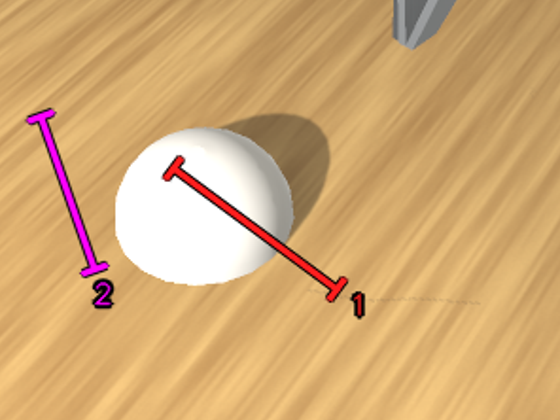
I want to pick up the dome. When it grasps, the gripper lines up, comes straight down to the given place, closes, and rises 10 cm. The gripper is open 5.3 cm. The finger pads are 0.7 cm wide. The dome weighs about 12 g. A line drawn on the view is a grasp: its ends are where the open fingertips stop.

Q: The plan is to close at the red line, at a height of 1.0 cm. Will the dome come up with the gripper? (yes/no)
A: no
